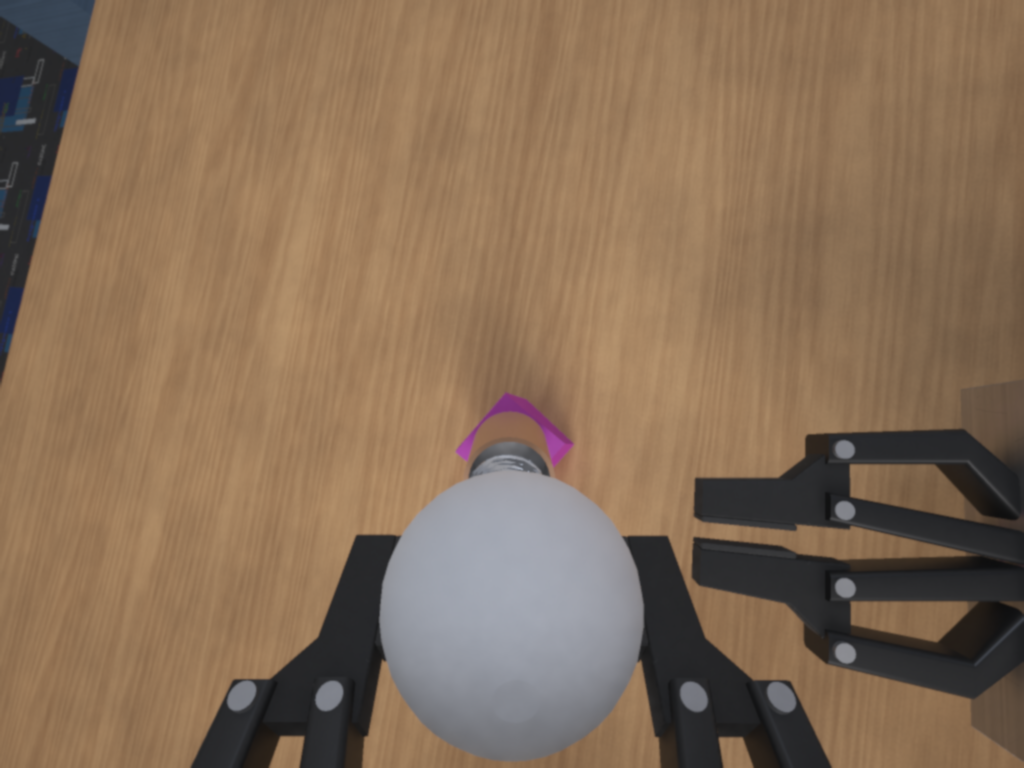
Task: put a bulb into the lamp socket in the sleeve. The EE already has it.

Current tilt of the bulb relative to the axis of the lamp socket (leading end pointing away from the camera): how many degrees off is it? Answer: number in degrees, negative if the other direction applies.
0
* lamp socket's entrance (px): (509, 481)
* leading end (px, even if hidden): (506, 492)
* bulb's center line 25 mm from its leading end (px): (508, 528)
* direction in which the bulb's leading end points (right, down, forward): [-0.03, -0.16, 0.99]
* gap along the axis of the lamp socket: 9.3 mm
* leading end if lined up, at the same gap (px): (509, 492)
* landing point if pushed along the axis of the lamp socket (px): (507, 481)
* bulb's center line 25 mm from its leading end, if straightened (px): (505, 527)
